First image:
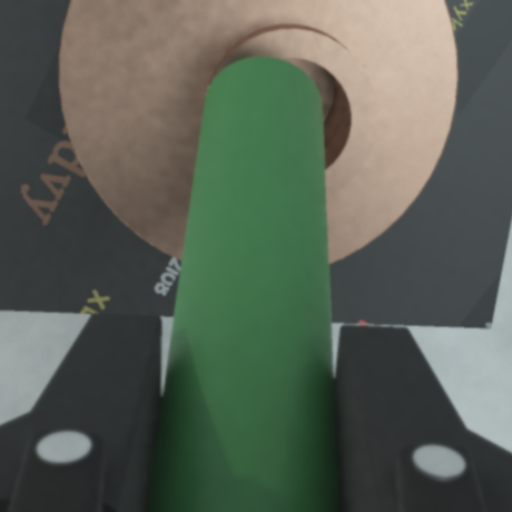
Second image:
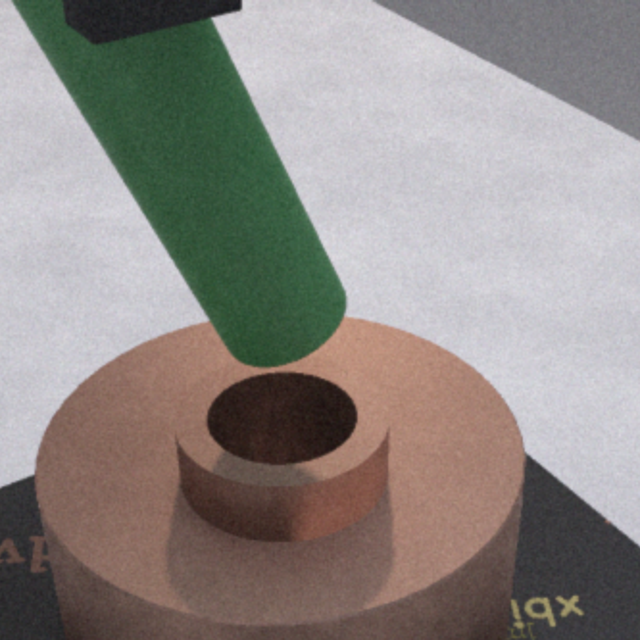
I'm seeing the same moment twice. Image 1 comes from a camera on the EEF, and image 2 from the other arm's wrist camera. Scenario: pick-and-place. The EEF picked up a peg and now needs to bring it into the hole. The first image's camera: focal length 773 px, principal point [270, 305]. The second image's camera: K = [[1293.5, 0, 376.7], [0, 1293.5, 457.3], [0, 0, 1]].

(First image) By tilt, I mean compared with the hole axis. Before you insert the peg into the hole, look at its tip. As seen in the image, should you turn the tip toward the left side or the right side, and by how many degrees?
The left side, 2 degrees
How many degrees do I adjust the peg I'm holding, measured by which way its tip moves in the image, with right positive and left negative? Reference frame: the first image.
-2°
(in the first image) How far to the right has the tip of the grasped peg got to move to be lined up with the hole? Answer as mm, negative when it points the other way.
6.1
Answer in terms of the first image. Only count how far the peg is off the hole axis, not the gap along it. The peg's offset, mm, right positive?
-6.1 mm
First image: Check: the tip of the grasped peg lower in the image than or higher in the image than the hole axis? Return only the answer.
Higher
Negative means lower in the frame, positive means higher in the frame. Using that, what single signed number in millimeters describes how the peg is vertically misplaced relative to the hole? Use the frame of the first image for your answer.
+5.4 mm
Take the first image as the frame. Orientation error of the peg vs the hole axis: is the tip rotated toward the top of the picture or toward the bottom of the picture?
Up
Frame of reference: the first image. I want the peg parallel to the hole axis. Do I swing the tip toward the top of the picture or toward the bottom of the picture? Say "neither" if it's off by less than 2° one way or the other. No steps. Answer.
Down
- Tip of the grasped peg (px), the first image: [263, 110]
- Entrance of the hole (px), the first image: [290, 121]
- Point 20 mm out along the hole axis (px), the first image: [294, 142]
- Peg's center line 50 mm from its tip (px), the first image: [254, 292]
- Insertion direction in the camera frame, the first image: [-0.02, -0.41, 0.91]
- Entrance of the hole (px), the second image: [282, 416]
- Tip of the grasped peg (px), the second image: [284, 316]
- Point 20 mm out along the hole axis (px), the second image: [278, 322]
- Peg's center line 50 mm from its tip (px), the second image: [159, 90]
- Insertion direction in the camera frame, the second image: [-0.01, 0.77, 0.64]
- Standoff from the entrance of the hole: 15.8 mm
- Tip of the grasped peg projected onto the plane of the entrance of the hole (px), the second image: [287, 389]
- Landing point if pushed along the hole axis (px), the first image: [262, 96]
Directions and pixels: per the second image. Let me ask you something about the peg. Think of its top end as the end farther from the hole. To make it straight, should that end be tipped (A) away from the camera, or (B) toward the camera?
A
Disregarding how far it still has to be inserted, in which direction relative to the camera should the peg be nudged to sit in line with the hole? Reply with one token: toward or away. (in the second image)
toward
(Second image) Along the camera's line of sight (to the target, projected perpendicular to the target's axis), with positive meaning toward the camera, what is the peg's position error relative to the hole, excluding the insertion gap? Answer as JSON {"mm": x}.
{"mm": -8.0}
